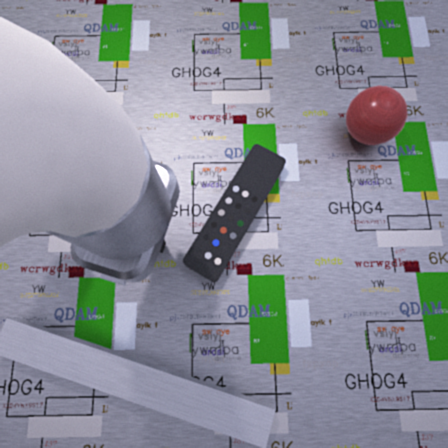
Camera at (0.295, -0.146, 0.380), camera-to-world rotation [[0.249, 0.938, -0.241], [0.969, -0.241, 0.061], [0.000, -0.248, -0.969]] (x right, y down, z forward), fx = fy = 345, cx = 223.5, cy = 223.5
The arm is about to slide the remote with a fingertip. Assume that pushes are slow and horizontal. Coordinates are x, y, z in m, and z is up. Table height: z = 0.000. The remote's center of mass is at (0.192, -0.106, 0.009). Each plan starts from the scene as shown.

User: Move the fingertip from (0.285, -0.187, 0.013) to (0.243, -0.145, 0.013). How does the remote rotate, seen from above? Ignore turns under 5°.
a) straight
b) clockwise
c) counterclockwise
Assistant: a

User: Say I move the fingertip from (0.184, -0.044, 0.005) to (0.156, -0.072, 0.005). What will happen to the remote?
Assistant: It slides, and turns counterclockwise by about 20° (seen from above).

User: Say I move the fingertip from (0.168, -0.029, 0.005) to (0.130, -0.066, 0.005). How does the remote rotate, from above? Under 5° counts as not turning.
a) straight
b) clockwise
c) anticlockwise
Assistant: c

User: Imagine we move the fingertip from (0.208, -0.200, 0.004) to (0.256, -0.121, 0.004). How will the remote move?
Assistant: It slides, and turns counterclockwise by about 35° (seen from above).

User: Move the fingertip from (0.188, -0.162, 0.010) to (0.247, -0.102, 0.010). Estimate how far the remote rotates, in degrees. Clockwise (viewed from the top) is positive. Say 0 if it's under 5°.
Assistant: -44

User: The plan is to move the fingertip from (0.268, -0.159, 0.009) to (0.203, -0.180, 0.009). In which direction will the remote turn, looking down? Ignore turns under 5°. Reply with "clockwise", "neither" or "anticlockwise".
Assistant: clockwise

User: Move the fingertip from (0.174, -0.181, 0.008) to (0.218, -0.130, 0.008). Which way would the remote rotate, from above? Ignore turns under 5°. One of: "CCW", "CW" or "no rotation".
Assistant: CCW

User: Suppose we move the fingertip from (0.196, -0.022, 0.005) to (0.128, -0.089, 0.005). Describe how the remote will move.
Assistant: It slides, and turns counterclockwise by about 35° (seen from above).

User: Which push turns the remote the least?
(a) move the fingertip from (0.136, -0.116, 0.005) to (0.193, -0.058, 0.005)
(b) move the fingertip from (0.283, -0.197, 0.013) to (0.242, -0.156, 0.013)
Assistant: (b)
